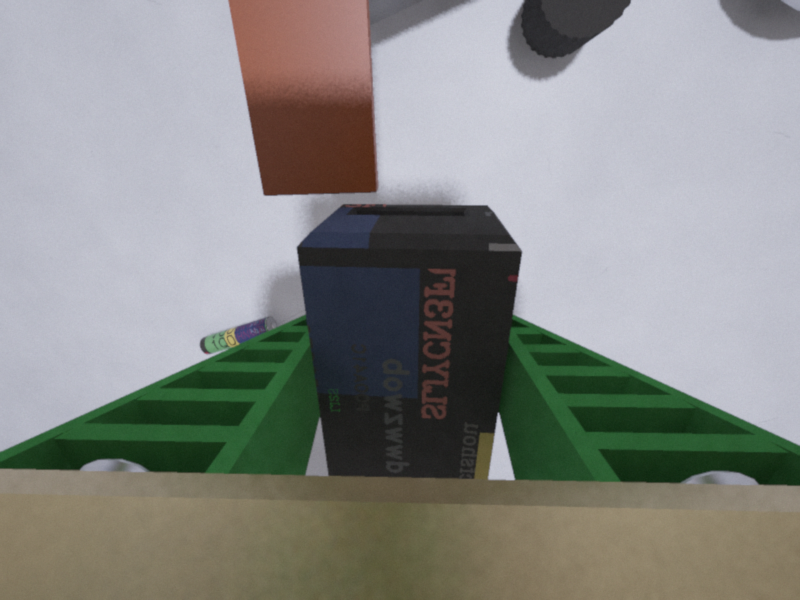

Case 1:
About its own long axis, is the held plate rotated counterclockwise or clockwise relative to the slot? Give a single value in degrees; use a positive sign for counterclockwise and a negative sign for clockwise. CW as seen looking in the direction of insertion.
5
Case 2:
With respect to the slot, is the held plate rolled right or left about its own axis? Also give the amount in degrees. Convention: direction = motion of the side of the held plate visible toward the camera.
right, 5 degrees
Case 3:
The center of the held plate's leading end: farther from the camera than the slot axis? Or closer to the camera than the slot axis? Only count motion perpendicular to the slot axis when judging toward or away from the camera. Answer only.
farther
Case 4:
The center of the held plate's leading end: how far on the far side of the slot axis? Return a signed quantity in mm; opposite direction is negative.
2.9
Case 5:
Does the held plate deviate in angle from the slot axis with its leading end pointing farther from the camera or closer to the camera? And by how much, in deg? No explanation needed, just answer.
closer, 2 degrees
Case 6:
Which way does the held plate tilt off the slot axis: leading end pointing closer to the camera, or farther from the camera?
closer
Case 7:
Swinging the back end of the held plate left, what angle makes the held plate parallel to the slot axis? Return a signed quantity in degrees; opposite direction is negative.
-1
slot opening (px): (408, 211)
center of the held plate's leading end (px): (323, 192)
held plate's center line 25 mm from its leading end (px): (303, 20)
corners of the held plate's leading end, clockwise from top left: (263, 196), (273, 192), (378, 188), (376, 192)
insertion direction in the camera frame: [0.01, 0.90, 0.43]
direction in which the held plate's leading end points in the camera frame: [0.03, 0.92, 0.40]
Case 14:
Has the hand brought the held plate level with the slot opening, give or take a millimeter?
no
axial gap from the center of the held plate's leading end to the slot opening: 3.1 mm
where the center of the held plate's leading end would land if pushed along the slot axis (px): (324, 210)
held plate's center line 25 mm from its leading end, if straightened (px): (305, 18)
